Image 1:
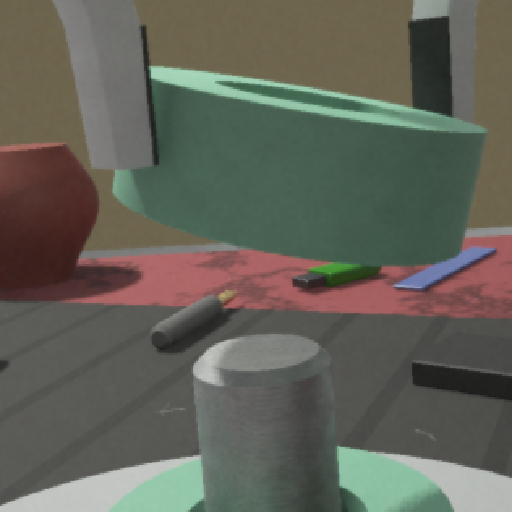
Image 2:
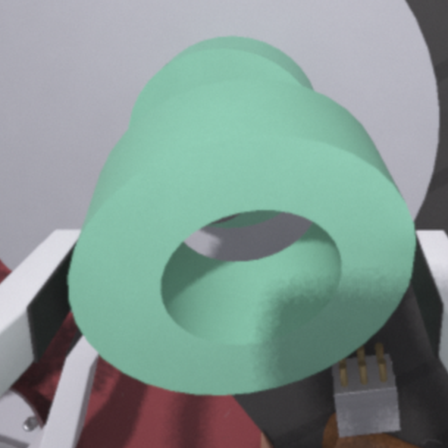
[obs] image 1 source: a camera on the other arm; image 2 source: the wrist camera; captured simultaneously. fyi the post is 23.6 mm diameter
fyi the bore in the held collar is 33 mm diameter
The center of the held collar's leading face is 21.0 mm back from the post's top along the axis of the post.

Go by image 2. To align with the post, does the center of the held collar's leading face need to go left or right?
Left
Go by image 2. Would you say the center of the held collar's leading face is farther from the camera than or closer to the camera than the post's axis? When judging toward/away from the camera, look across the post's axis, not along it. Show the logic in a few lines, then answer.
Image 2: leading end at (247, 205), post at (208, 188)
Image 1: leading end at (287, 214), post at (261, 351)
Let g be the gap along the axis, d the offset away from image 2's camera, and s the offset to the right in image 2
s ≈ 10.2 mm
In image 2 it looks 0.7 mm out along the axis: 0.5 g + 0.87 d - 0.06 s = 0.7
In image 1 it looks 24.0 mm out along the axis: 0.95 g - 0.29 d + 0.09 s = 24.0
Solving: g = 21.1 mm, d = -10.6 mm
Answer: Closer
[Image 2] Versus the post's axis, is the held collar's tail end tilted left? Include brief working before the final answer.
Leading end at (247, 205)
20 mm back along its center line: (254, 276)
If it were straight, that would be at (235, 262)
The difference has a component of 22.7 px right
At about 5.42 px/mm, that's 22.7 / 5.42 = 4.2 mm
Its tail end leans asin(4.2 / 20) = 12° that way, so its leading end points left
Answer: No
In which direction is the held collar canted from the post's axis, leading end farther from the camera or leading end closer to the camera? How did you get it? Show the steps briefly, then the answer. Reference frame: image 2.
Leading end at (247, 205)
20 mm back along its center line: (254, 276)
If it were straight, that would be at (235, 262)
The difference has a component of 11.4 px farther from the camera
At about 4.77 px/mm, that's 11.4 / 4.77 = 2.4 mm
Its tail end leans asin(2.4 / 20) = 7° that way, so its leading end points closer to the camera
Answer: Closer
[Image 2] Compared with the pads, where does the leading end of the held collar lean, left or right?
Left
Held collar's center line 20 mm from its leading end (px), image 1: (307, 104)
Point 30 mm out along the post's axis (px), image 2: (181, 259)
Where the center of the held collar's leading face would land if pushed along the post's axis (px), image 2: (256, 163)
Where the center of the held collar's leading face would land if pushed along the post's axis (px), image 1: (295, 326)
